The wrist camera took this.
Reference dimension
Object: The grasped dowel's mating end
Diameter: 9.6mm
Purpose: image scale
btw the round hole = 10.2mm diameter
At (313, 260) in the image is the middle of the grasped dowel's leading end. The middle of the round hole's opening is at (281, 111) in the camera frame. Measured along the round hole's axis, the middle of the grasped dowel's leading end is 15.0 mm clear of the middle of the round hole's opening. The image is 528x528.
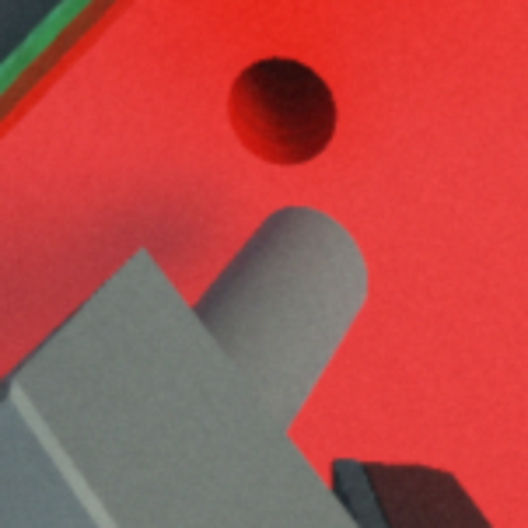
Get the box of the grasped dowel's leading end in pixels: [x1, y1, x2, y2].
[270, 213, 357, 307]
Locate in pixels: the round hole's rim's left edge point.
(227, 103)
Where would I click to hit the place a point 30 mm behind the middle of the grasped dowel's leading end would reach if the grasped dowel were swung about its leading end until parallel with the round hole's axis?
(309, 511)
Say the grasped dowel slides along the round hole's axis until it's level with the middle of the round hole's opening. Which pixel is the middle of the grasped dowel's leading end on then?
(315, 179)
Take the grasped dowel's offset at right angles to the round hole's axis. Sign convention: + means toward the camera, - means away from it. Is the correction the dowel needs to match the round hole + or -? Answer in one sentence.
The correction is +.
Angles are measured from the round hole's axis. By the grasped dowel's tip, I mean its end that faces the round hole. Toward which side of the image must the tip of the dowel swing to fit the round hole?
Left
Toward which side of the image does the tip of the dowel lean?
Right
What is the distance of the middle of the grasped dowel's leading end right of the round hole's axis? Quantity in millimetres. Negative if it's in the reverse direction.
+3.3
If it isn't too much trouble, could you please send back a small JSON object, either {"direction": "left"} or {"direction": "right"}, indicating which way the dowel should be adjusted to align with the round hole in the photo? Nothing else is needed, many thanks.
{"direction": "left"}
